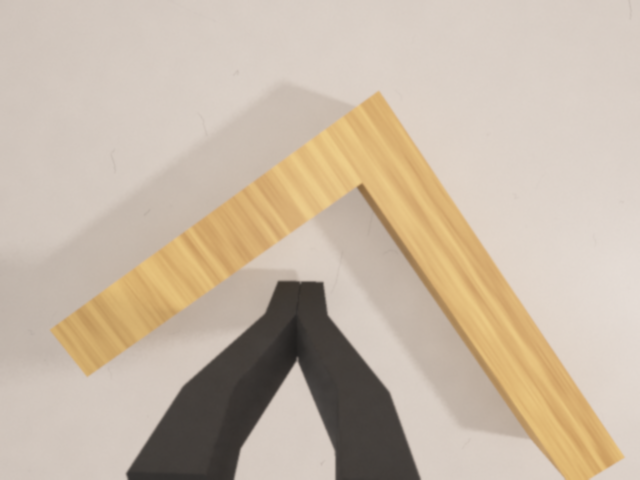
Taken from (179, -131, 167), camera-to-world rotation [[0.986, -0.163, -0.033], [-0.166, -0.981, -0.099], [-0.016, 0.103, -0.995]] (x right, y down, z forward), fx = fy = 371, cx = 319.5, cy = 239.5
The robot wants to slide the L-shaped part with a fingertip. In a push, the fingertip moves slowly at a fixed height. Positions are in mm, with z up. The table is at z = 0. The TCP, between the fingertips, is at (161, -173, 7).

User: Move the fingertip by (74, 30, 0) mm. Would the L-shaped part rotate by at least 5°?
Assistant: No.
